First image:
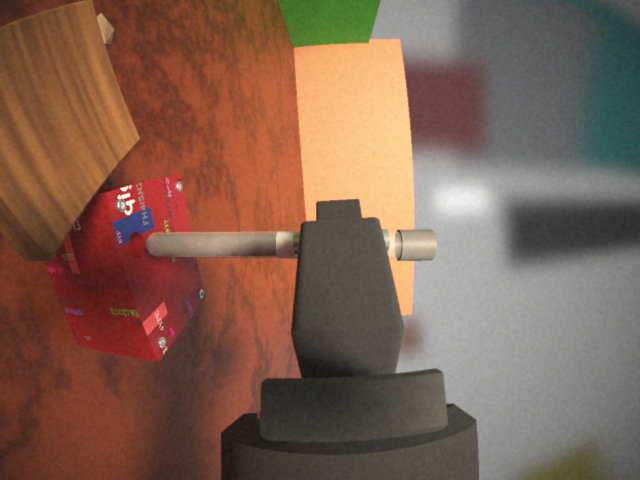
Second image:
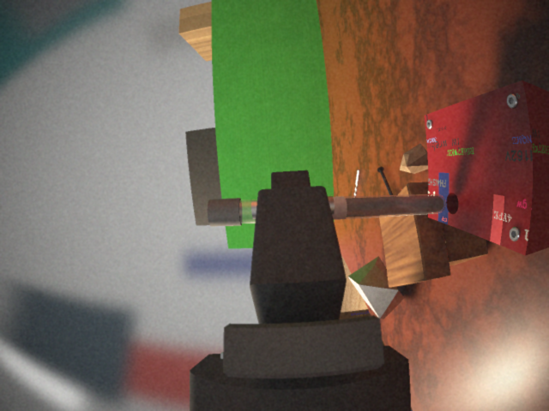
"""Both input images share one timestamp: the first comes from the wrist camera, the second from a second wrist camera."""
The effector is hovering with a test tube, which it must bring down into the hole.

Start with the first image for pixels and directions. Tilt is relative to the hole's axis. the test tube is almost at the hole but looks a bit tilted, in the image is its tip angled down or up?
its tip is angled up.

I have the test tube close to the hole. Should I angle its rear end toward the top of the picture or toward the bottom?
Top

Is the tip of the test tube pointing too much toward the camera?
Yes
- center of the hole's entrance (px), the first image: x=136, y=245
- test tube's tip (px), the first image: x=147, y=244
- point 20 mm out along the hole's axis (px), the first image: x=182, y=242
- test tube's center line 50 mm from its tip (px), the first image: x=289, y=245
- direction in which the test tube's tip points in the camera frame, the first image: [-1.00, 0.00, 0.01]
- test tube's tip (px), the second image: x=443, y=203
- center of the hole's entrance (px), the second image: x=452, y=203
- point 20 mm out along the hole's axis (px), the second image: x=414, y=206
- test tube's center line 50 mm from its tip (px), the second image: x=334, y=208
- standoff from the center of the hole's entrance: 4.9 mm
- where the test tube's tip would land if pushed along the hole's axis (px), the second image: x=452, y=202
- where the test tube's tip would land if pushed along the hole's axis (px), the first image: x=137, y=244

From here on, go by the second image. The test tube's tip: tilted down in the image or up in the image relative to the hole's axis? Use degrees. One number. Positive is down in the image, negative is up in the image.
1
